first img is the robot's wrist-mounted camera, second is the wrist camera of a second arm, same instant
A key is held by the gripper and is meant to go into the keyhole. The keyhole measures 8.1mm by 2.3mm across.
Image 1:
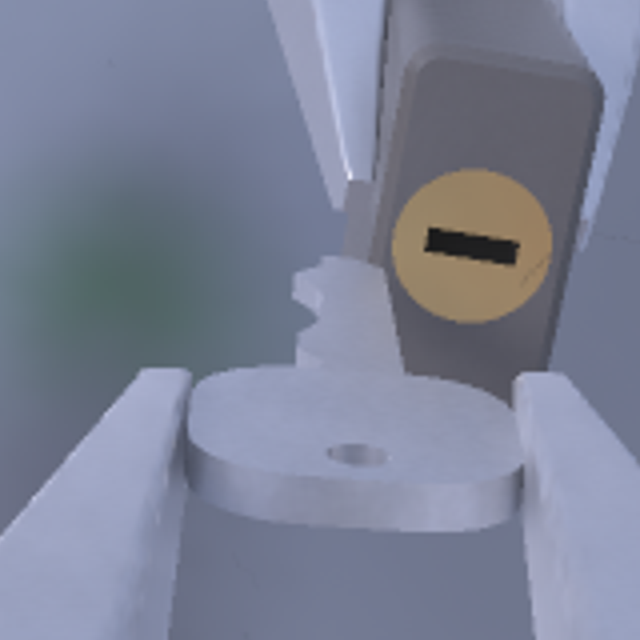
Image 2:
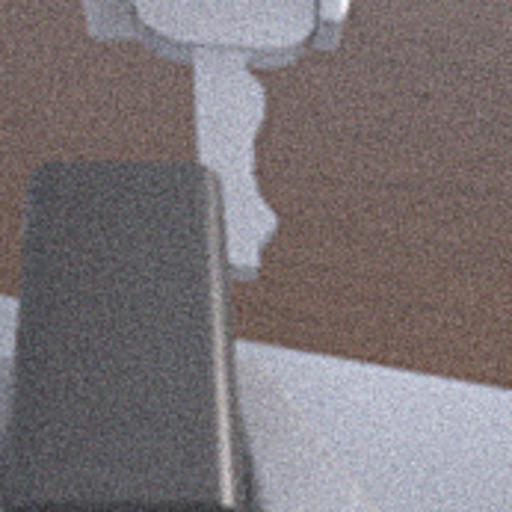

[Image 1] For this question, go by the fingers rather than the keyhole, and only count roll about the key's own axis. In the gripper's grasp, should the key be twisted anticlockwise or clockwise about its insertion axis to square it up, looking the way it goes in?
Anticlockwise
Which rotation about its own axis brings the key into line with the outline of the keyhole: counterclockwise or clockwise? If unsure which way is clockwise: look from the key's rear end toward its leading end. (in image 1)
Clockwise
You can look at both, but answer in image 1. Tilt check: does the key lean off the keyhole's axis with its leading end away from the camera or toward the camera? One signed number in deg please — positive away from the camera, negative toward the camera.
3
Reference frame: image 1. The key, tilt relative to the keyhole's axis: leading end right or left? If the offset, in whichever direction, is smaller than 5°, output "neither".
neither
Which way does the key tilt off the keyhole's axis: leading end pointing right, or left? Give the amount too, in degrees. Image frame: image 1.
1° left
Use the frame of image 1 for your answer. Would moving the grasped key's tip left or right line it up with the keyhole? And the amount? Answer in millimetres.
11.9 mm right
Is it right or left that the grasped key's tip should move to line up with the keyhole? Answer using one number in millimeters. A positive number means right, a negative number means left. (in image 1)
11.9
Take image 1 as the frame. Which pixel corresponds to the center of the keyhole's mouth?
(472, 246)
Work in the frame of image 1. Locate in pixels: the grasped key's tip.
(335, 268)
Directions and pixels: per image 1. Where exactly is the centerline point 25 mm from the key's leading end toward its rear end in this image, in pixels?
(344, 356)
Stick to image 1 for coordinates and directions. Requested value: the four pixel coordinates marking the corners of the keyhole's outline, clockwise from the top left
(428, 226), (520, 242), (515, 266), (423, 251)
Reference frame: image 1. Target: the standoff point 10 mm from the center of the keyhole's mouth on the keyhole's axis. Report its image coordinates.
(480, 282)
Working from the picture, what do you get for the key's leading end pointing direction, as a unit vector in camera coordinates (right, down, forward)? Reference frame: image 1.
[-0.01, -0.21, 0.98]
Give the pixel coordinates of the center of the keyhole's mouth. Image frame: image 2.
(126, 291)
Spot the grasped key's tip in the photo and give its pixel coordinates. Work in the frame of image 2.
(245, 272)
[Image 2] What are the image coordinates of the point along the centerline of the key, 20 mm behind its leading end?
(233, 134)
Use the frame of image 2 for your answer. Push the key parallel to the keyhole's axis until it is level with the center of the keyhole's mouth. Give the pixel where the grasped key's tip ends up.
(248, 309)
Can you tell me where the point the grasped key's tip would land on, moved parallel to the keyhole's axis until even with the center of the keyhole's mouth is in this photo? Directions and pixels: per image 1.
(334, 250)
